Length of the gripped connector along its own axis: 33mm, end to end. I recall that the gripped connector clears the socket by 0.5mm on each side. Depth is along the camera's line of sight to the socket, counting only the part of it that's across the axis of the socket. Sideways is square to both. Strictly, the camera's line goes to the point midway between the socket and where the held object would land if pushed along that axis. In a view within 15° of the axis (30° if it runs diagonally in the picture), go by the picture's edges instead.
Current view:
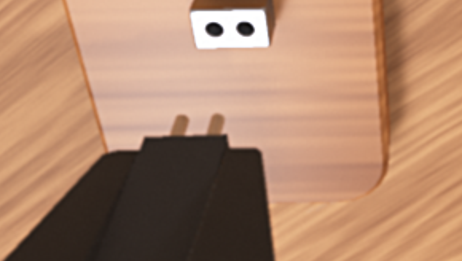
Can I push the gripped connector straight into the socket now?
Yes. It's lined up and straight, so guide it straight in.
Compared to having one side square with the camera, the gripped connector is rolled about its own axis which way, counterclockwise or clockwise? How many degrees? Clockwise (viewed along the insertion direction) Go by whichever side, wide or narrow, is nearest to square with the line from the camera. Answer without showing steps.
23 deg counterclockwise
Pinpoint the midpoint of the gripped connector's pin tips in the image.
(200, 119)
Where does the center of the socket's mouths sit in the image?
(229, 29)
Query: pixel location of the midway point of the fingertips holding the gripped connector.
(187, 162)
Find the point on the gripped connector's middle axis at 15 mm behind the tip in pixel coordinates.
(178, 188)
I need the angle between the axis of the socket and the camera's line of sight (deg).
33
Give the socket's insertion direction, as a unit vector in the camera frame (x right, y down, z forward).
[-0.02, -0.57, 0.82]
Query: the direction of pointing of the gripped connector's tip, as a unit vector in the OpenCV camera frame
[-0.03, -0.57, 0.82]
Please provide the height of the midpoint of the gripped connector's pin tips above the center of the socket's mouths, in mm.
24.6
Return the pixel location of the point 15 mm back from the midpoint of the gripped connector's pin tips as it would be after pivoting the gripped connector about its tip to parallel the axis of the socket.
(177, 188)
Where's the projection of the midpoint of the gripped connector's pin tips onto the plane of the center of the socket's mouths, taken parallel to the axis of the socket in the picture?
(229, 29)
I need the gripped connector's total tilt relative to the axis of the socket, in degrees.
0
